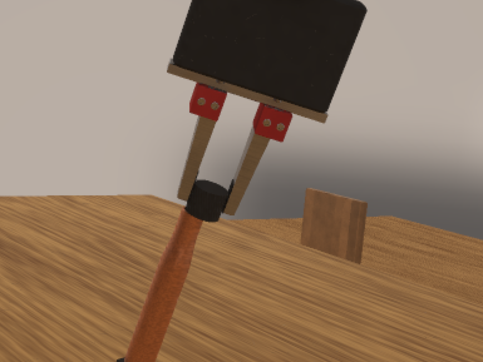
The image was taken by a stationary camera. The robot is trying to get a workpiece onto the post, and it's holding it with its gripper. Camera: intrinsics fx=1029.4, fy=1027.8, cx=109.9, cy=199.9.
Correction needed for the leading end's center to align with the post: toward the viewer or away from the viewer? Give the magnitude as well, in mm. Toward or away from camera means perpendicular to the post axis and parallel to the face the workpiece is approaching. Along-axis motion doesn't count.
Unclear from this view: probably between 5.0 mm toward and 6.0 mm away. A closer look or another angle would help.

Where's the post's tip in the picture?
(193, 211)

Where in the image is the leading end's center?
(202, 213)

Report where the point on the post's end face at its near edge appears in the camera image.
(192, 214)

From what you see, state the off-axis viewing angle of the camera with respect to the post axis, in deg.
71 degrees

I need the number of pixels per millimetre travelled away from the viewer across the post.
0.5

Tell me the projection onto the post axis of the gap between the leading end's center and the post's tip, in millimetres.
0.4 mm

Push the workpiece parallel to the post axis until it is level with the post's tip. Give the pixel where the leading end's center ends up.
(201, 214)

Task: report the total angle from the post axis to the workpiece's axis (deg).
2 degrees
